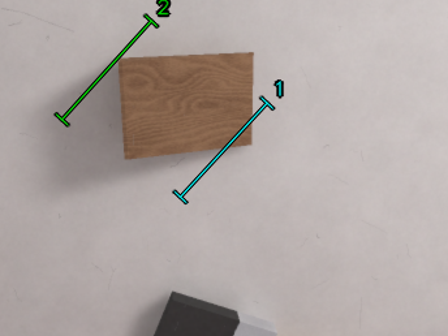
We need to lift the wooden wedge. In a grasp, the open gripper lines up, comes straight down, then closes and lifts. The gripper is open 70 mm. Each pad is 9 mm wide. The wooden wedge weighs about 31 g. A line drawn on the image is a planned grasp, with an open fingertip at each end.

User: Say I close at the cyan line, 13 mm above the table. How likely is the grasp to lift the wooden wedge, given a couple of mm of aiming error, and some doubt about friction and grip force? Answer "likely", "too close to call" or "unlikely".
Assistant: unlikely
